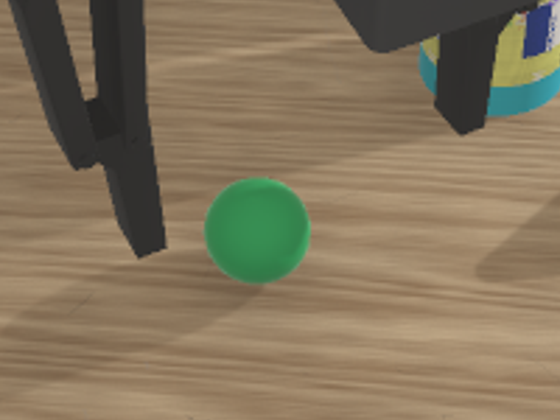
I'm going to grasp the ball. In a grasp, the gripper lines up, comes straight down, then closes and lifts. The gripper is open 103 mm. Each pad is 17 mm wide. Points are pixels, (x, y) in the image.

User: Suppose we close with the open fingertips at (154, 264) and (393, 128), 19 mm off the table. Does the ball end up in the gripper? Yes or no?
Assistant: Yes
